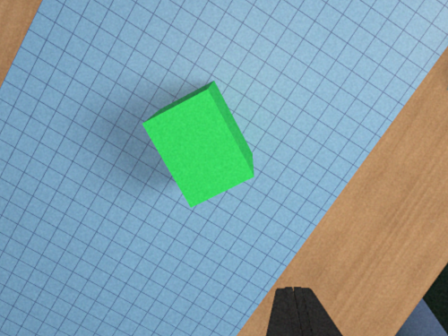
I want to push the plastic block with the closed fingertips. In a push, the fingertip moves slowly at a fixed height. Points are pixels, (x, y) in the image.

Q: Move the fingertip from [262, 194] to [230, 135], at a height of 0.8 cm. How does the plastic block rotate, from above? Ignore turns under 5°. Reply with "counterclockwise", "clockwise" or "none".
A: counterclockwise
